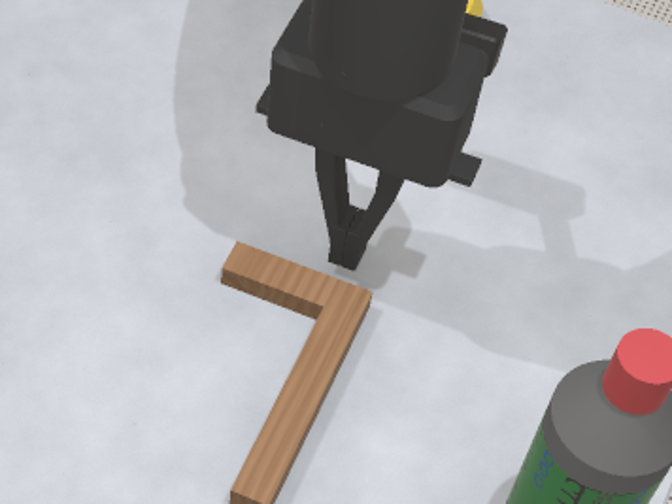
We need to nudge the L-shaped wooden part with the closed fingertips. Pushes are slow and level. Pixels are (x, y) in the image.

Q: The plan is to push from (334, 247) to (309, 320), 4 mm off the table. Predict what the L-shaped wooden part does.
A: It slides along with almost no turn.

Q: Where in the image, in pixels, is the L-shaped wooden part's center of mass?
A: (296, 359)

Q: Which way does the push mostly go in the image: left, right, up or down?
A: down
